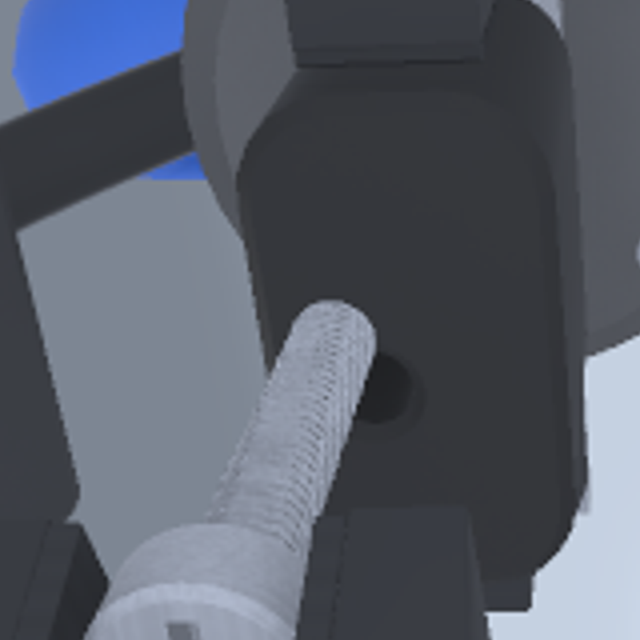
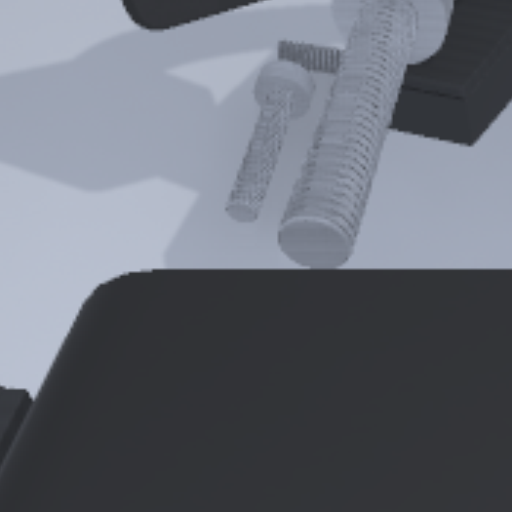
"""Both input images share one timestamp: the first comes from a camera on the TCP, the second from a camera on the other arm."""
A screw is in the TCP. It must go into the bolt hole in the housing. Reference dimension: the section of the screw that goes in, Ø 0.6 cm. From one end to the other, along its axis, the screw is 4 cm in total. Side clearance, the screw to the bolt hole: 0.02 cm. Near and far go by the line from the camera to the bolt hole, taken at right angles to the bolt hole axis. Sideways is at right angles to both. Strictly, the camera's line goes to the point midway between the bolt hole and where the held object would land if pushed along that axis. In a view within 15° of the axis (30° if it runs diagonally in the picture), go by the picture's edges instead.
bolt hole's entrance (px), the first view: (370, 394)
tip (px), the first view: (334, 338)
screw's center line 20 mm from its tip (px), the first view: (278, 480)
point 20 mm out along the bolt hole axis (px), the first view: (327, 527)
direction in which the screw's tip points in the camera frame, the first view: [-0.01, -0.50, 0.87]
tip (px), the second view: (314, 245)
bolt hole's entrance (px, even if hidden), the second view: (413, 339)
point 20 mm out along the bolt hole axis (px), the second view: (451, 169)
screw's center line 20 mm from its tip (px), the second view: (362, 99)
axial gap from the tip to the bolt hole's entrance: 10.6 mm
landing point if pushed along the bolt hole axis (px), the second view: (282, 341)
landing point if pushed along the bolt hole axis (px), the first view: (358, 279)

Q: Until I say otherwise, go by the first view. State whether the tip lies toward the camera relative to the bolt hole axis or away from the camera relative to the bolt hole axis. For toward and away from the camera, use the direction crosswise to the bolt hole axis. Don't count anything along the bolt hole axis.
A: toward

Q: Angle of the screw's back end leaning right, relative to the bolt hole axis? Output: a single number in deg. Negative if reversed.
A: 0

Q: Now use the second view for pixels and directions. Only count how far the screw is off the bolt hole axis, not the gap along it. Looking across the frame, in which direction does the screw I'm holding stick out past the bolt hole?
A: To the left.

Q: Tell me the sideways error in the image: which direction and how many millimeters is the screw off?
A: Left, 8.9 mm
